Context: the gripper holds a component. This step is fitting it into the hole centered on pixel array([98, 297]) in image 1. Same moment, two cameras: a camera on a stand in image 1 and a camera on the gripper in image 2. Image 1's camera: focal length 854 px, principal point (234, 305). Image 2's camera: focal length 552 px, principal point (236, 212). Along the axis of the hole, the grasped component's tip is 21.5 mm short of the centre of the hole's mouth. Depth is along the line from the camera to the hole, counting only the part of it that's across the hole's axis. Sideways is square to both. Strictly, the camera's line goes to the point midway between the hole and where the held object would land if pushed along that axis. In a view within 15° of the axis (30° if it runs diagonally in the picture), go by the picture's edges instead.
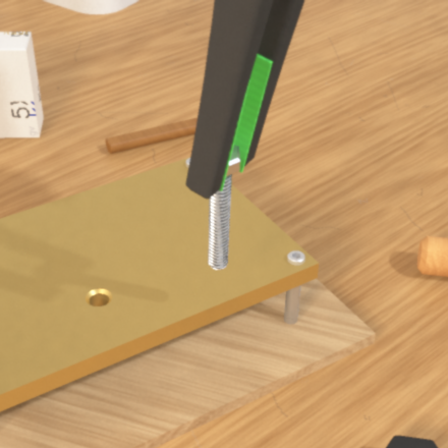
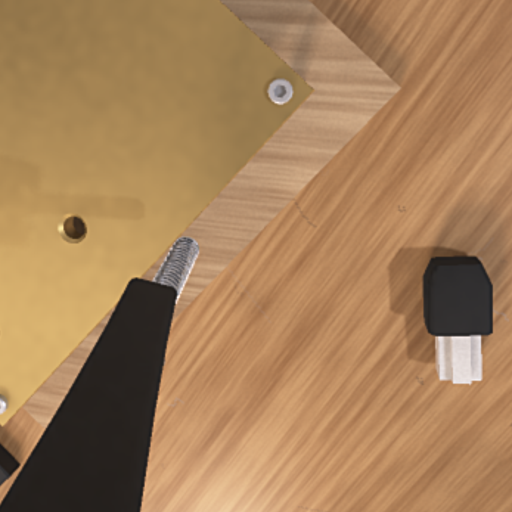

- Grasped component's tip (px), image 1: (218, 262)
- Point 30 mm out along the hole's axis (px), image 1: (90, 221)
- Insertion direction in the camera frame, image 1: [-0.02, 0.74, 0.67]
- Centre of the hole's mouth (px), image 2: (72, 228)
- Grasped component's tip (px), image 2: (186, 247)
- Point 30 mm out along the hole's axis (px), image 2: (7, 258)
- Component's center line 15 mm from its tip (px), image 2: (170, 279)
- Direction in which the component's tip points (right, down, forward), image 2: [0.13, -0.36, 0.93]
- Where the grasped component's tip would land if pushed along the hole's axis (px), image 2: (209, 226)
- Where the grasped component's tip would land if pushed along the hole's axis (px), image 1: (217, 316)
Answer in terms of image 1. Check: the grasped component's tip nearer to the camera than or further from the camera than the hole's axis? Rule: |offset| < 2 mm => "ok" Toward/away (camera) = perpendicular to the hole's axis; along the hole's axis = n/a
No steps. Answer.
Nearer
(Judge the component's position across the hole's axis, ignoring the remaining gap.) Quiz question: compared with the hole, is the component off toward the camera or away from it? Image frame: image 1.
Toward it
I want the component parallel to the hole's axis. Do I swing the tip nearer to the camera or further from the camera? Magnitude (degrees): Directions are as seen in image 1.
Nearer, 10°
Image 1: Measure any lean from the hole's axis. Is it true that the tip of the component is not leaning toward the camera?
Yes
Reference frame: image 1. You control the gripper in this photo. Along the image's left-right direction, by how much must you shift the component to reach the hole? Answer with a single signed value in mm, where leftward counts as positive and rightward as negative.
+36.9 mm
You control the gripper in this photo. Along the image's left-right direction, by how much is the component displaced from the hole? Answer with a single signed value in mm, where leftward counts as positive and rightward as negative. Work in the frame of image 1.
-36.9 mm
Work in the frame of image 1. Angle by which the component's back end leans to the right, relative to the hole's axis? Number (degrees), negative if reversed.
0
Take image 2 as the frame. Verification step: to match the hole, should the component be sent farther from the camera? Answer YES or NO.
YES
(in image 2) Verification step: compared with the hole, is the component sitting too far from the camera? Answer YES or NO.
NO
